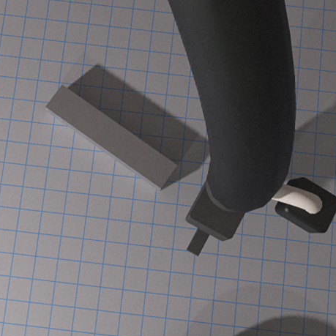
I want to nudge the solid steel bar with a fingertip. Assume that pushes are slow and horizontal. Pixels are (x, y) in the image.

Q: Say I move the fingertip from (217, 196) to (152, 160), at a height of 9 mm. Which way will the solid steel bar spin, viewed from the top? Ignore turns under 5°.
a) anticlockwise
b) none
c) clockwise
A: b
